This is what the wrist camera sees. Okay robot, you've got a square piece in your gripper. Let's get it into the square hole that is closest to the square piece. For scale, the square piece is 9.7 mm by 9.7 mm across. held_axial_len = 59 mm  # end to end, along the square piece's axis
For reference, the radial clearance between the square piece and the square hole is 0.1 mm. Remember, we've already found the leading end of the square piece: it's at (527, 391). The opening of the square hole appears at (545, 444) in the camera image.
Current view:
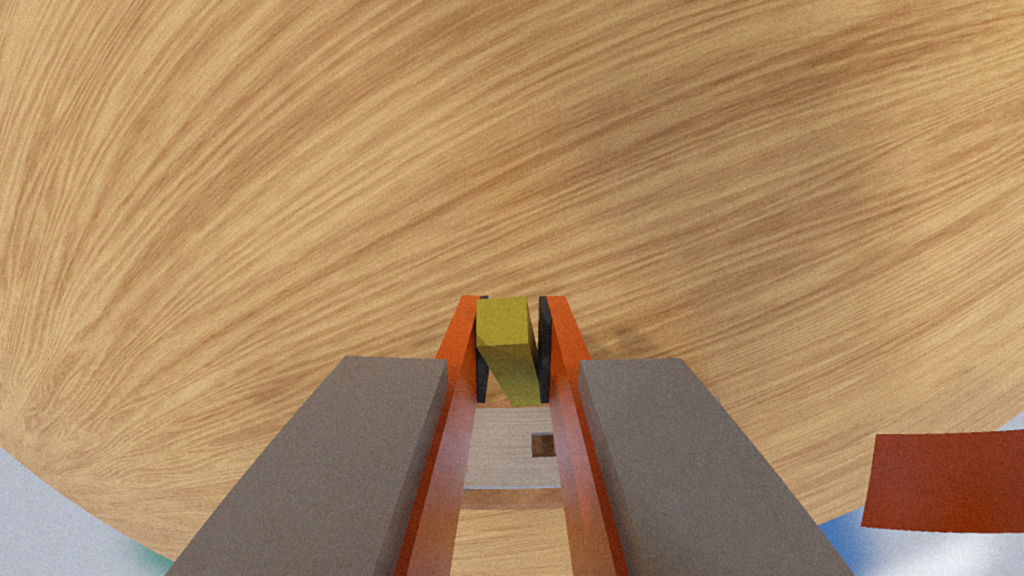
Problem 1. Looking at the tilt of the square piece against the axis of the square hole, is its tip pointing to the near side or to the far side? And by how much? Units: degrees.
Far side, 23 degrees
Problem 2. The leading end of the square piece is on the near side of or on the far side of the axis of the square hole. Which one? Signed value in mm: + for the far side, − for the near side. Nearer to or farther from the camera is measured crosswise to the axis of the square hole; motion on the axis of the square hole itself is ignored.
+5.6
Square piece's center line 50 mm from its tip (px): (507, 336)
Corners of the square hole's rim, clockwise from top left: (531, 432), (559, 431), (561, 456), (531, 457)
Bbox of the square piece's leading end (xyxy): [512, 375, 544, 407]
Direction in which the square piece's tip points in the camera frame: [0.12, 0.44, 0.89]
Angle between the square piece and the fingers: 41 degrees
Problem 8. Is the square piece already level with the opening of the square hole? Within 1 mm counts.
No
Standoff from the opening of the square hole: 24.0 mm
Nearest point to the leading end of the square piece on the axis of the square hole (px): (547, 406)
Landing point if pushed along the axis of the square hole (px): (528, 430)
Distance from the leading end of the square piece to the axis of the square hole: 8.3 mm
